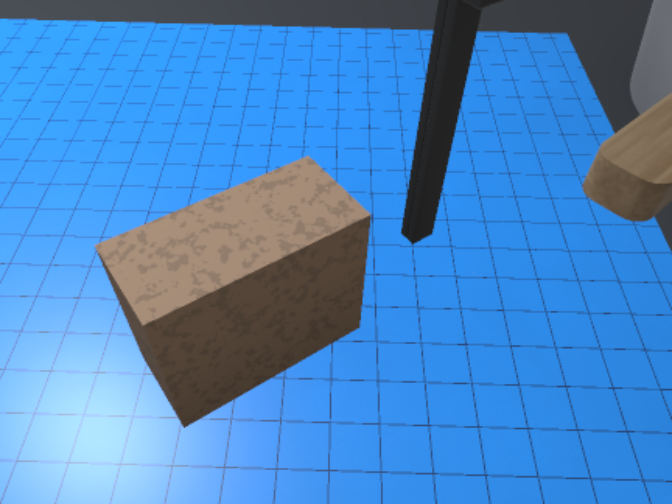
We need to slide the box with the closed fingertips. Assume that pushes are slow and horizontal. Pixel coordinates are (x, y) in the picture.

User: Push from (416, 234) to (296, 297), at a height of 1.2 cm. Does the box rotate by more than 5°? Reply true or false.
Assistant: false
